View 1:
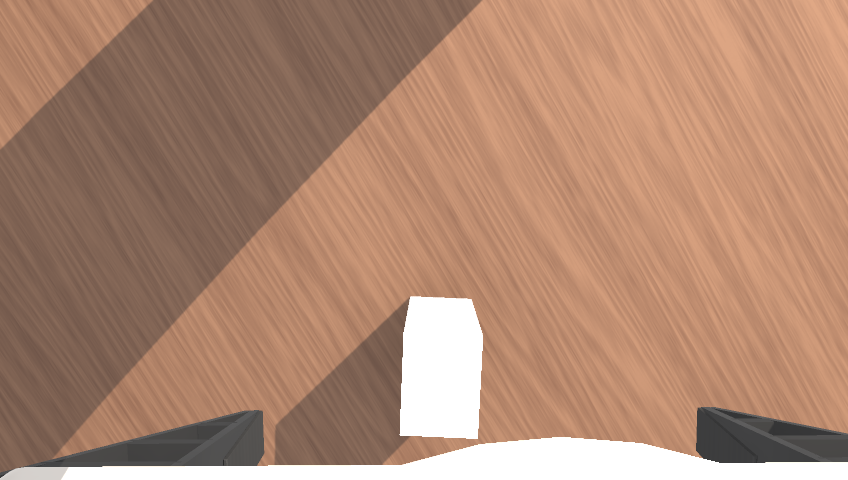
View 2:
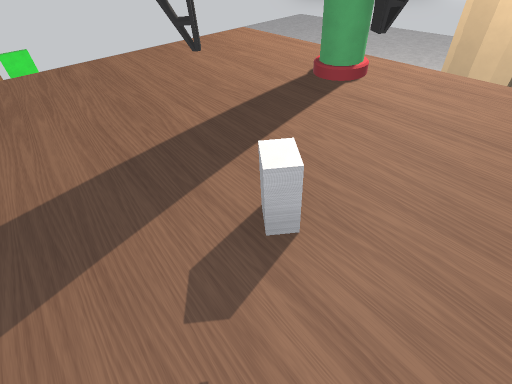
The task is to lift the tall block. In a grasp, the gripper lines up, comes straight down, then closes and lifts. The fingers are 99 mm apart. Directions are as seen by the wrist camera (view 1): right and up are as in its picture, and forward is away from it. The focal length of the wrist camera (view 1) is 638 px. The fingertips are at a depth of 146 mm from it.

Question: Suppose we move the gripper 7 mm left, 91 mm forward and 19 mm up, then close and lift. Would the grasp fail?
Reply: No.
